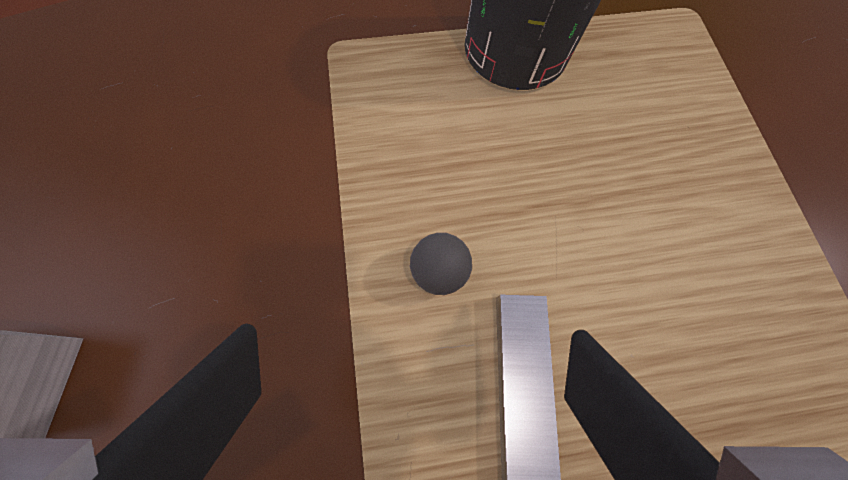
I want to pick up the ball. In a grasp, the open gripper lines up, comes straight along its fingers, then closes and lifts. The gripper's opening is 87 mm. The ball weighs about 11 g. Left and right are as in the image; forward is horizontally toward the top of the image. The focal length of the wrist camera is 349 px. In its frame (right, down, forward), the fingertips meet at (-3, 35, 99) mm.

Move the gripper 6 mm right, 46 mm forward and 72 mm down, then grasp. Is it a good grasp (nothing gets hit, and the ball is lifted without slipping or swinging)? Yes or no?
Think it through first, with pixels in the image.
Open fingertips: (343, 264) and (510, 267)
Their height above the table: 19 mm
Way in: clear.
The fingers overlap it by 13 mm from their tips.
Width at the pads: 31 mm
Once gripped, the pads press on it about 15° from head-on.
Weight: about 11 g
Center of mass: (440, 263)
The pads can hold that.
Answer: Yes

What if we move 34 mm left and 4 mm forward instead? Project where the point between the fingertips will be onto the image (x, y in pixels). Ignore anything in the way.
(296, 349)

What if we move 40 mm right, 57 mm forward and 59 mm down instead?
(496, 239)
